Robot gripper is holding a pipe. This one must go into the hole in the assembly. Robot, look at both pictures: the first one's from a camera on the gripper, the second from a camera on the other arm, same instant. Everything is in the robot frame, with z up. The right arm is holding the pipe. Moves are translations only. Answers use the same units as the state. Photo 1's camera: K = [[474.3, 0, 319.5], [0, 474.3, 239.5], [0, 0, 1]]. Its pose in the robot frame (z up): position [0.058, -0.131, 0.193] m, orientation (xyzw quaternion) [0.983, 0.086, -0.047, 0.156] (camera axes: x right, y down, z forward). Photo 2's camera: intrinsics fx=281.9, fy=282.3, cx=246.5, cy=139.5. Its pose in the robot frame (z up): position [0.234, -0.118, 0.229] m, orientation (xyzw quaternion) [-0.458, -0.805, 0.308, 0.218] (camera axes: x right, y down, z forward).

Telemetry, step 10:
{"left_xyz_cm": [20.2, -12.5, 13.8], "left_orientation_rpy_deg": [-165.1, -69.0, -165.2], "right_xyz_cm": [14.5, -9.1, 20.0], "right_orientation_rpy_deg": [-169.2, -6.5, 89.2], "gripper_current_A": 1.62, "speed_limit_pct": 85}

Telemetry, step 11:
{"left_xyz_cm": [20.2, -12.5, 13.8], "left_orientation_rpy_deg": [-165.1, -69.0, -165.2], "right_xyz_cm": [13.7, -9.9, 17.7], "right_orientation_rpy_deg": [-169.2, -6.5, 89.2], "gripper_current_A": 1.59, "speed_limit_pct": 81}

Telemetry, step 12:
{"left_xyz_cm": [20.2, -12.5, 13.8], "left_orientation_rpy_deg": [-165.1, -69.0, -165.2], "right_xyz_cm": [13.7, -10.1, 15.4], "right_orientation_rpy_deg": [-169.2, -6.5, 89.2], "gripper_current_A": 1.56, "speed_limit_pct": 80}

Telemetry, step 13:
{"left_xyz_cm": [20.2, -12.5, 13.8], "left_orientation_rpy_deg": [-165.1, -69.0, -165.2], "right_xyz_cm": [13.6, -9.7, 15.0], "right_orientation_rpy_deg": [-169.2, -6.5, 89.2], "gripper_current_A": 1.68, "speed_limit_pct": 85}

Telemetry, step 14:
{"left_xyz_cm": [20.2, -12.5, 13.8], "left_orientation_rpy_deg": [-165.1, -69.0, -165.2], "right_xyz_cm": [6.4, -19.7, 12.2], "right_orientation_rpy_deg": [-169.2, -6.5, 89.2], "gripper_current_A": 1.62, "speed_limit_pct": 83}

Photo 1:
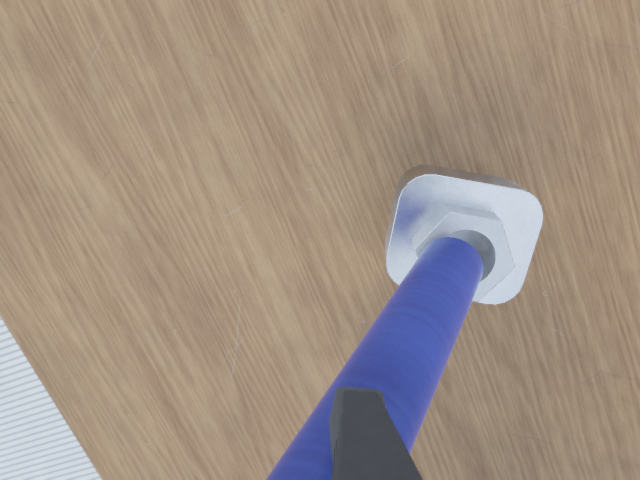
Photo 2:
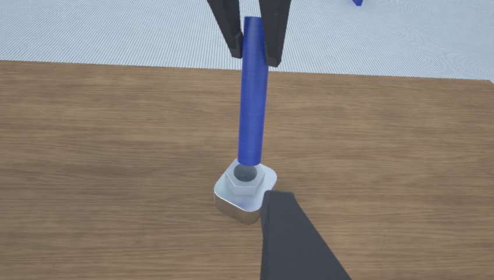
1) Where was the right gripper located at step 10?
[14.5, -9.1, 20.0]
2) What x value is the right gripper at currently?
6.4 cm
